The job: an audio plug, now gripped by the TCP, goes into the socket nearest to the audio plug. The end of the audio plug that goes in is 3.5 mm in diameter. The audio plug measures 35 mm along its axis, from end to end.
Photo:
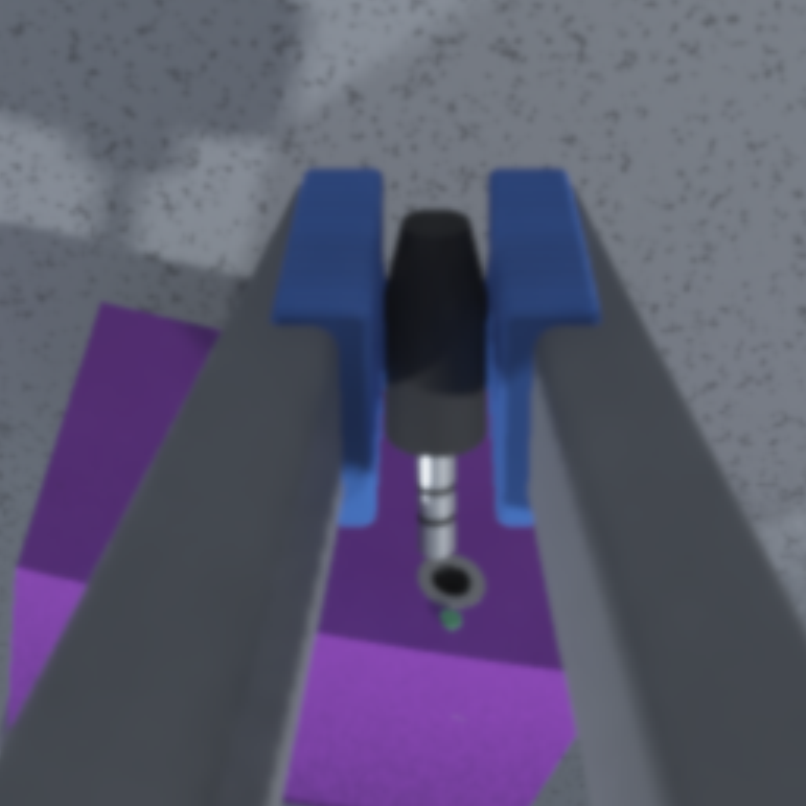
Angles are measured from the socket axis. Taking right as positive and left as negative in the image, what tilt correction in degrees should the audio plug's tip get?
-17°

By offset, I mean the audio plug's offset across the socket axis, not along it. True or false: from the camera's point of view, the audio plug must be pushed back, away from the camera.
True

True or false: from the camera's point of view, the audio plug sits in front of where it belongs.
True

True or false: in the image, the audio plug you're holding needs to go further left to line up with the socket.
False

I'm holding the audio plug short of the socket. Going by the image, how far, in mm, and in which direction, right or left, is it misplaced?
2 mm, left

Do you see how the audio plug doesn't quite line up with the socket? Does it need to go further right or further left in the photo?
It needs to go further right.

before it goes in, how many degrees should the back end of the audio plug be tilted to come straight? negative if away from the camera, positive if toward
+10°
